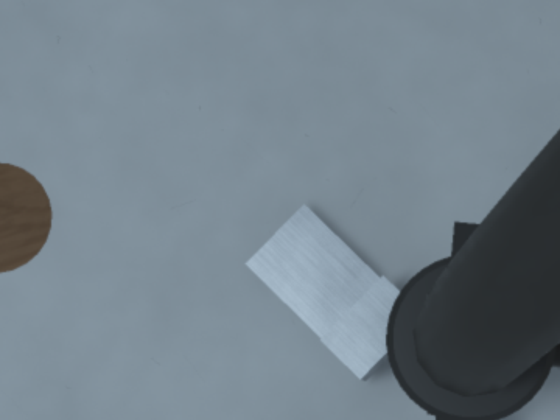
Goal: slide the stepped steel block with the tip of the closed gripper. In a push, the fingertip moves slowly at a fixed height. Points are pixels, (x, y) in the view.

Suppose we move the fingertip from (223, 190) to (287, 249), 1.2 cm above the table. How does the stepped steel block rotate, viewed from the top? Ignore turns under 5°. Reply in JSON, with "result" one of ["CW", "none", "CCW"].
{"result": "none"}
